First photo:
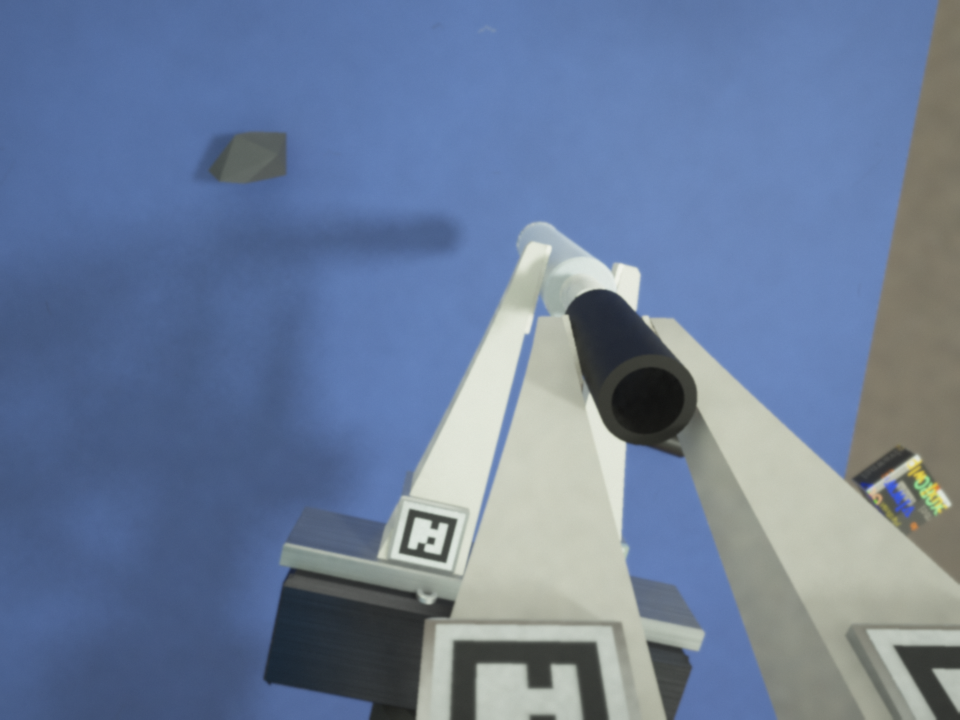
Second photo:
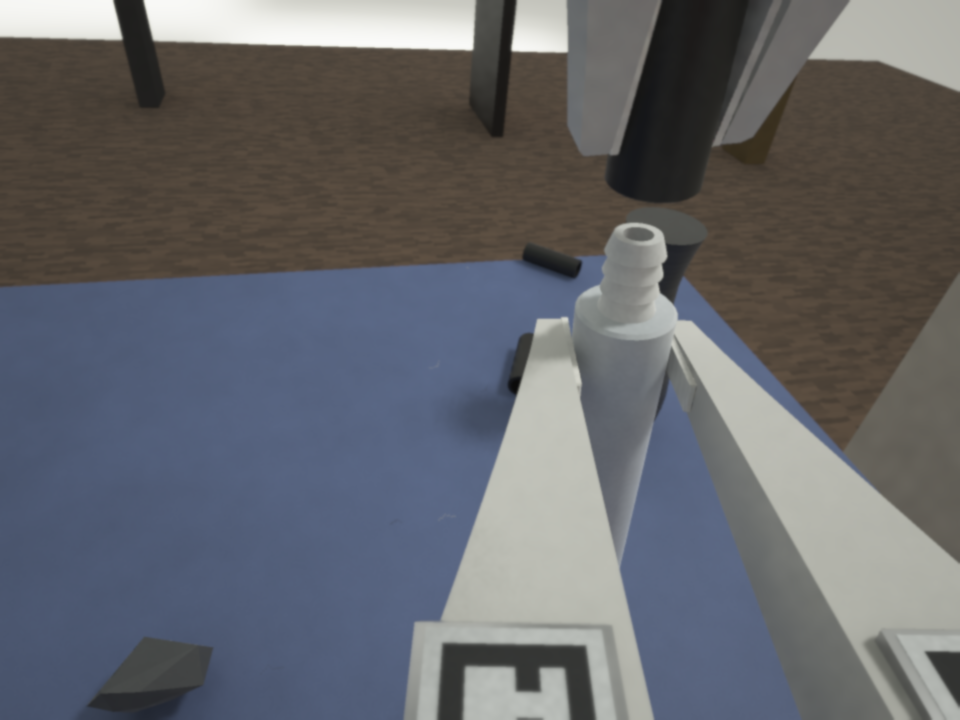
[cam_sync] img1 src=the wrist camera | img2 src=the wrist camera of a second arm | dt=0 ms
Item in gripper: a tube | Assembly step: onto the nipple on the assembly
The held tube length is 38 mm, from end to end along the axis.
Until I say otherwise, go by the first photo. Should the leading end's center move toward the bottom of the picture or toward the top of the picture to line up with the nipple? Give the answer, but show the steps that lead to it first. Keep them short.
Leading end at (597, 322), nipple at (590, 305)
Gap along the axis ≈ 8.6 mm
Pushed straight on, it lands at (589, 312)
Its miss has a component of 6.7 px toward the bottom of the picture
Scale that way ≈ 4.83 px/mm
Offset = 6.7 / 4.83 = 1.4 mm
So: up
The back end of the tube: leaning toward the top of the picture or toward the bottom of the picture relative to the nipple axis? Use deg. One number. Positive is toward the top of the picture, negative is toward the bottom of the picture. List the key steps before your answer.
Leading end at (597, 322)
30 mm back along its center line: (633, 378)
If it were straight, that would be at (634, 368)
The difference has a component of 9.8 px toward the bottom of the picture
At about 6.59 px/mm, that's 9.8 / 6.59 = 1.5 mm
Its back end leans asin(1.5 / 30) = 3° that way, so its leading end points toward the top of the picture
So: -3
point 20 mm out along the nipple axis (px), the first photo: (609, 329)
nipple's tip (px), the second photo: (638, 234)
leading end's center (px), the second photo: (652, 182)
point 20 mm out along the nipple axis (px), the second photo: (662, 92)
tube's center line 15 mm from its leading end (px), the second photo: (674, 67)
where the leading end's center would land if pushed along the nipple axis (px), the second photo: (642, 238)
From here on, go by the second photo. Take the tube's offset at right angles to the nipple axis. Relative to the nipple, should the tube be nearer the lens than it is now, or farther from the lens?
Farther
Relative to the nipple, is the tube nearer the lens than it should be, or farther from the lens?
Nearer
